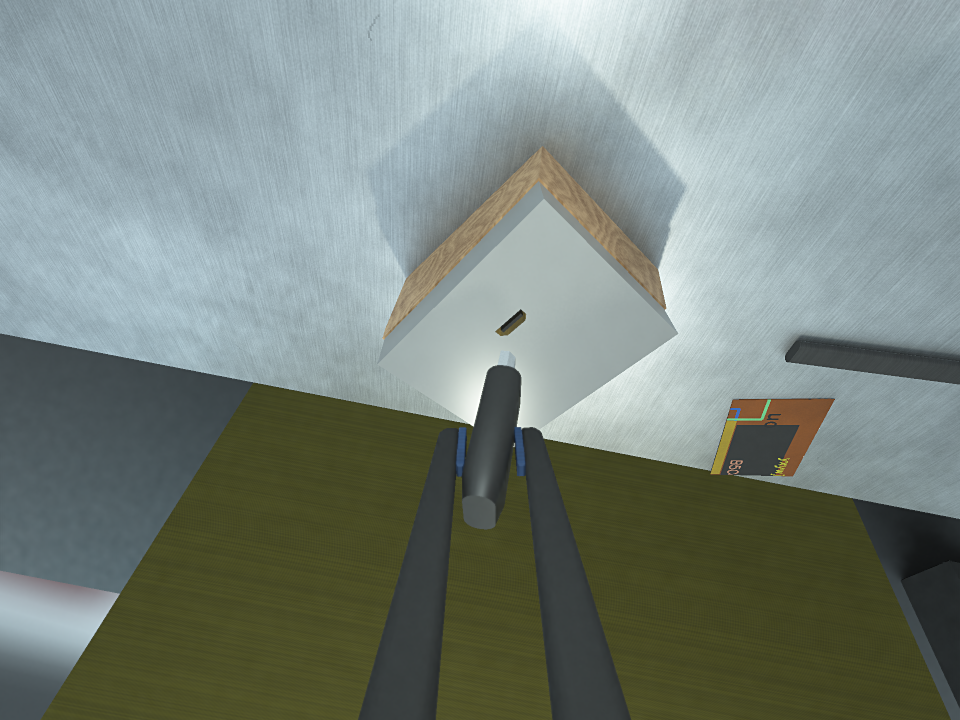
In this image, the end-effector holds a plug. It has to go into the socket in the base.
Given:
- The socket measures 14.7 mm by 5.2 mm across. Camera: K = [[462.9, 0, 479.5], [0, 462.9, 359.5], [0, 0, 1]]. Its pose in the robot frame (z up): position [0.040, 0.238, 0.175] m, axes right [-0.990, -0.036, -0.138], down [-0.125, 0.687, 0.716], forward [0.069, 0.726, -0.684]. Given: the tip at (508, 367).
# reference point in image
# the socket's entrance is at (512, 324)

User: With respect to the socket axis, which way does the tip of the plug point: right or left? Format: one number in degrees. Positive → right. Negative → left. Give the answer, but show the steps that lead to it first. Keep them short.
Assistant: Tip at (508, 367)
50 mm back along its center line: (479, 511)
If it were straight, that would be at (516, 506)
The difference has a component of 38.2 px left
At about 4.34 px/mm, that's 38.2 / 4.34 = 8.8 mm
Its tail end leans asin(8.8 / 50) = 10° that way, so its tip points right
Answer: 10
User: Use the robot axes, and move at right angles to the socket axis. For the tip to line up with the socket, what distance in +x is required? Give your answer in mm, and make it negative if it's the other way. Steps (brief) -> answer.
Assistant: Move right ≈ 2.5 mm, along [-0.98, -0.14, -0.14]
Move away from the camera ≈ 13.6 mm, along [-0.15, 0.98, 0.13]
x: 2.5 × -0.98 + 13.6 × -0.15 = -4.5 mm
Answer: -4.5
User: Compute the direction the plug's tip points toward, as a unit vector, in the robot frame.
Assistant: [-0.04, 0.07, -1.00]
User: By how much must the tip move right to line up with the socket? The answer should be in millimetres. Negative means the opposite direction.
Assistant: 2.5
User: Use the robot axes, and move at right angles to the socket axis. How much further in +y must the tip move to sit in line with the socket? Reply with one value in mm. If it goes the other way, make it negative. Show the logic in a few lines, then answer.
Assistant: Move right ≈ 2.5 mm, along [-0.98, -0.14, -0.14]
Move away from the camera ≈ 13.6 mm, along [-0.15, 0.98, 0.13]
y: 2.5 × -0.14 + 13.6 × 0.98 = 13.0 mm
Answer: 13.0
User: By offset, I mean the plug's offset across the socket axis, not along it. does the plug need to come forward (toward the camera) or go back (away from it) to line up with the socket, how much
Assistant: back, 13.6 mm
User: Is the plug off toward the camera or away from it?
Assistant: toward
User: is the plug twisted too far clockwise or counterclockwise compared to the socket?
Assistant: counterclockwise
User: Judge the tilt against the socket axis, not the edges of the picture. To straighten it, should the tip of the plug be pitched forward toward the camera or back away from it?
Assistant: The tip should be pitched back away from the camera.
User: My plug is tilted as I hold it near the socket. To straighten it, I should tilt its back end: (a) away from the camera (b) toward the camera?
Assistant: b
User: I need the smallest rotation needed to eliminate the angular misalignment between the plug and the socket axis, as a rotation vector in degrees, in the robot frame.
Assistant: [5, -10, -1]
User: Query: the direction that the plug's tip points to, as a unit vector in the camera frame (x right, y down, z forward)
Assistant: [0.18, -0.66, 0.73]
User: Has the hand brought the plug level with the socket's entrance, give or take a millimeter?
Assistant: No
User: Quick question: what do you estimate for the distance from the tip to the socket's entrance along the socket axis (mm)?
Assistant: 44.3
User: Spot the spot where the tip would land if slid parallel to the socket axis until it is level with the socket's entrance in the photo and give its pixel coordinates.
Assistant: (503, 295)
